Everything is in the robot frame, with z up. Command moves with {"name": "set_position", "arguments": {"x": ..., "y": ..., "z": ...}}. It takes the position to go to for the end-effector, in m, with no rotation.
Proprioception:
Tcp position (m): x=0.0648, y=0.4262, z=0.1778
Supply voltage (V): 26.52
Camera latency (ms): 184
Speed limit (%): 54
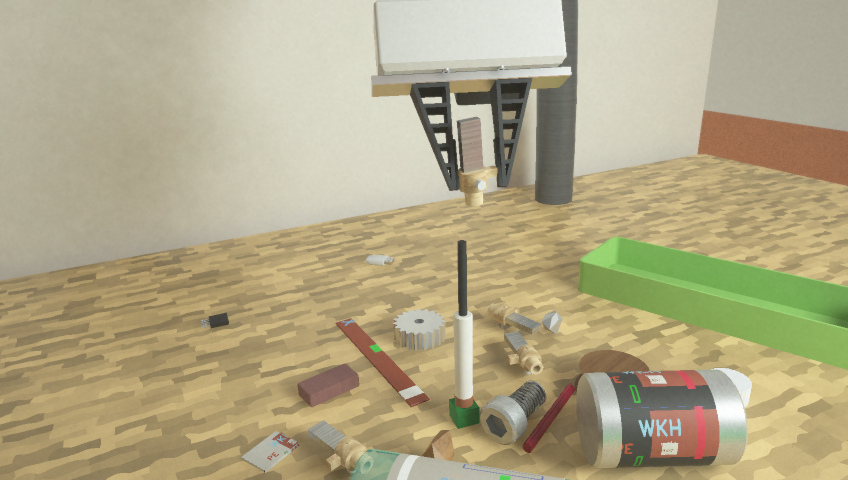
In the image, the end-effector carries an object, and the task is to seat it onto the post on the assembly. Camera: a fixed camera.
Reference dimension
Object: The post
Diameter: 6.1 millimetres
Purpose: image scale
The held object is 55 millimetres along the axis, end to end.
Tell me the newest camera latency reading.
184 ms

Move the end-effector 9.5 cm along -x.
{"name": "set_position", "arguments": {"x": -0.0302, "y": 0.4262, "z": 0.1778}}
